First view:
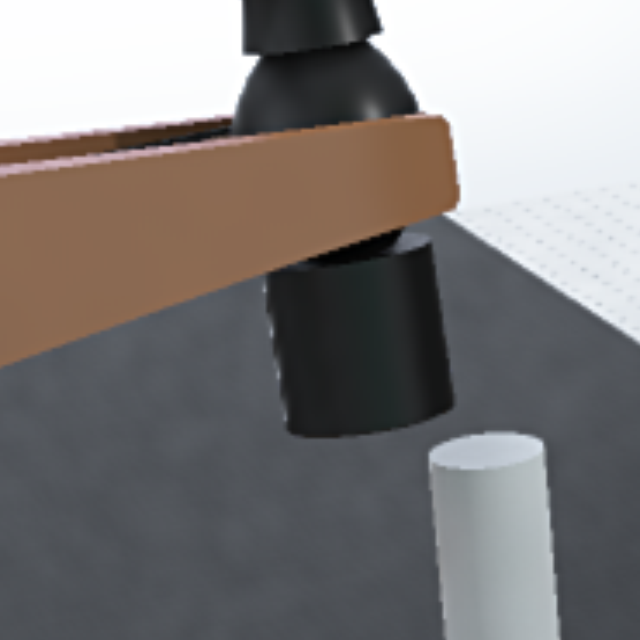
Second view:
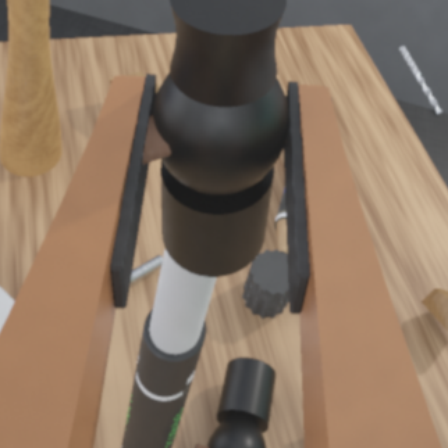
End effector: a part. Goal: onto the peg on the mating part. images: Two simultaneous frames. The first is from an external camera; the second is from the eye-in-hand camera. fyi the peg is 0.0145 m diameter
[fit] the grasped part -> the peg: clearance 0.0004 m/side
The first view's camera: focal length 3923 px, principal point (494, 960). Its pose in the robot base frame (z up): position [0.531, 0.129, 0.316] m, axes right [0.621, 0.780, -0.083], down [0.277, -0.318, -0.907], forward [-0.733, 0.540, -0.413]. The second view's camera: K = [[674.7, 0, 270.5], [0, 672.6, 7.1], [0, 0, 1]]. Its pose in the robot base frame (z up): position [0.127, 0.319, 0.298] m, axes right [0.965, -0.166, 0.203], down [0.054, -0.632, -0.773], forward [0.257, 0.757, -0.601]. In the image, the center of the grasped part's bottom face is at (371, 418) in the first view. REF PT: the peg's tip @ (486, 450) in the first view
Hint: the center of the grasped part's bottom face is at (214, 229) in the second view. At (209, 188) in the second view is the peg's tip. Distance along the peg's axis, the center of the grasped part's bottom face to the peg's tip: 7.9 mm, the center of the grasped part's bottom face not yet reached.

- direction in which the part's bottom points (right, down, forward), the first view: [0.14, 0.94, 0.32]
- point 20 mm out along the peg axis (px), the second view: (223, 130)
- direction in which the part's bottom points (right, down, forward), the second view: [-0.09, 0.78, 0.62]
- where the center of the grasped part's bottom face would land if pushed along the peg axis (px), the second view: (208, 251)
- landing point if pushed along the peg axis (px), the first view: (377, 480)
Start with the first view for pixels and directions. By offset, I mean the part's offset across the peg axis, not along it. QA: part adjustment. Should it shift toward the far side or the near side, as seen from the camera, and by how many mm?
Far side, 7.8 mm
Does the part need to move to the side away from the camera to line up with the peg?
Yes
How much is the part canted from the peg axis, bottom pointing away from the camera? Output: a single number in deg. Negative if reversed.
-6
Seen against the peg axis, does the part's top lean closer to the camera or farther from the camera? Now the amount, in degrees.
6° farther
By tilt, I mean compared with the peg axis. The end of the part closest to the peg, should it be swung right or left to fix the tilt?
It should be swung left.
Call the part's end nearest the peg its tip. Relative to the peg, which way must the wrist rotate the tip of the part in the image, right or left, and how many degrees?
Left, 3 degrees
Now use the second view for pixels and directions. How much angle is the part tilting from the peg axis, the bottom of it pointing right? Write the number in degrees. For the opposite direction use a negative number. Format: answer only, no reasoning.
7
